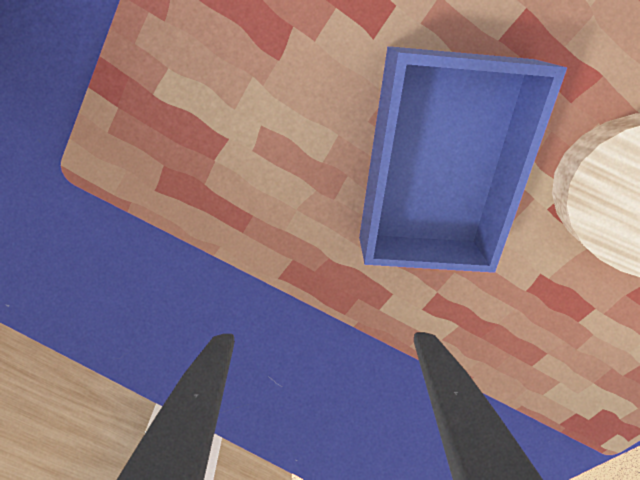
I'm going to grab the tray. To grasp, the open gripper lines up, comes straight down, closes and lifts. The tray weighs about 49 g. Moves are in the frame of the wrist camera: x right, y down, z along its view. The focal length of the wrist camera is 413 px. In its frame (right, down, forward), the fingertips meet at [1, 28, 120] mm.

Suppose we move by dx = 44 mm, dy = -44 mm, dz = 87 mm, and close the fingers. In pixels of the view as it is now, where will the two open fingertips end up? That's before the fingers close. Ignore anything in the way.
[357, 209] and [461, 208]

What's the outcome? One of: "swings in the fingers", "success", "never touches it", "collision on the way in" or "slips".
success
